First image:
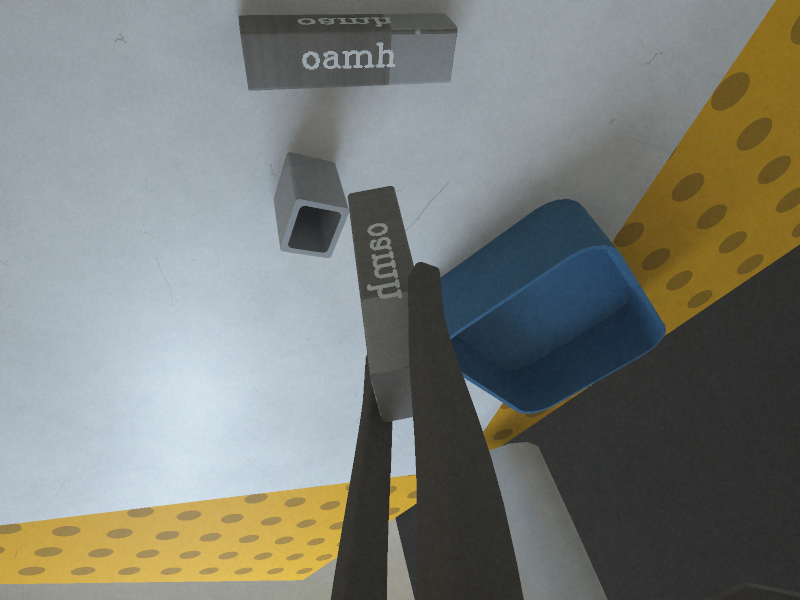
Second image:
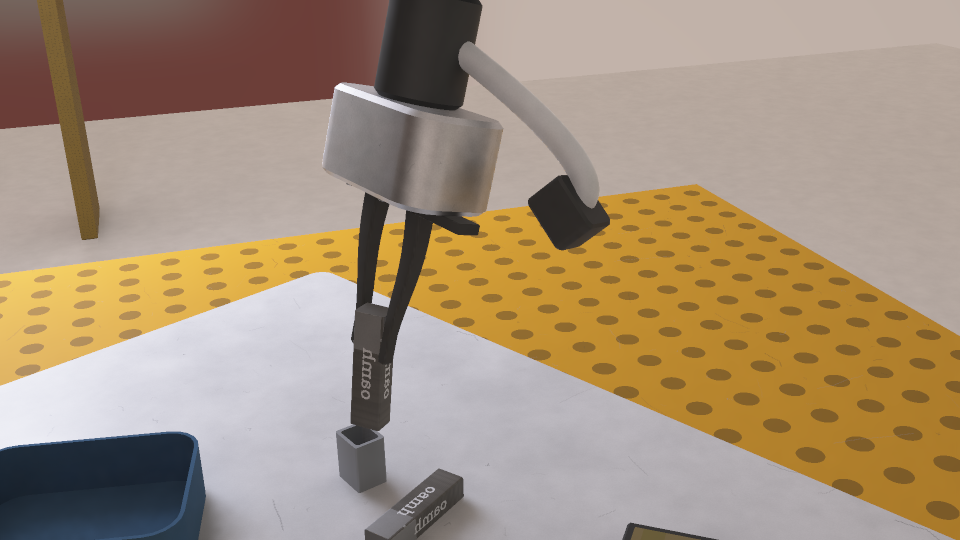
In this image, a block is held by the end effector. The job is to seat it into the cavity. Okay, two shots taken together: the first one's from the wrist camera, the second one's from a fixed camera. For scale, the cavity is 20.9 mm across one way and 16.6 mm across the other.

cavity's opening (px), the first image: [314, 230]
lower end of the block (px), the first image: [375, 214]
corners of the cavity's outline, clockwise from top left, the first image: [300, 204], [342, 212], [326, 253], [286, 247]
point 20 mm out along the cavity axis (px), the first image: [321, 264]
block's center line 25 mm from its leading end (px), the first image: [384, 262]
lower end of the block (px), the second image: [370, 422]
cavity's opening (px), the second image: [359, 434]
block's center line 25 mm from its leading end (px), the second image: [371, 384]
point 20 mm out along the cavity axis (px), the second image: [357, 406]
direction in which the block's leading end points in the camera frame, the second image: [-0.08, 0.94, 0.33]
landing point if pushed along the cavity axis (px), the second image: [372, 459]
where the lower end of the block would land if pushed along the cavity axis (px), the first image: [360, 170]

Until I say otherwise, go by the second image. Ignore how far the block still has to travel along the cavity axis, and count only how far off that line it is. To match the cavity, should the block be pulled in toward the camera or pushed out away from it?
Pushed out

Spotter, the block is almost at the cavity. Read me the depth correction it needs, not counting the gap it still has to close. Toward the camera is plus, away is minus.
-30.2 mm

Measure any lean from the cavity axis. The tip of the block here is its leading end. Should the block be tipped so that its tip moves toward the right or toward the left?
Its tip should move toward the right.

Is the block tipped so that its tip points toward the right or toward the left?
Its tip points toward the left.

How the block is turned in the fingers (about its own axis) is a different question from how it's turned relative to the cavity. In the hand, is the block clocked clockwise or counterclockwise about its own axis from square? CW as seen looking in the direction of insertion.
counterclockwise

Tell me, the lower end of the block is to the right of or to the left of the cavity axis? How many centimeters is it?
right, 0.69 cm

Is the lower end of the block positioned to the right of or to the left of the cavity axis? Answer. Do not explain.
right

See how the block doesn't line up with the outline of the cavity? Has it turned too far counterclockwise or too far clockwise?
counterclockwise

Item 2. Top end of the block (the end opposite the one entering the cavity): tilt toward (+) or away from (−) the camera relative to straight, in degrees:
-3°

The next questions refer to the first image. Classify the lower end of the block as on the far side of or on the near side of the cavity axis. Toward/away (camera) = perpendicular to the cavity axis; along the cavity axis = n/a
near side
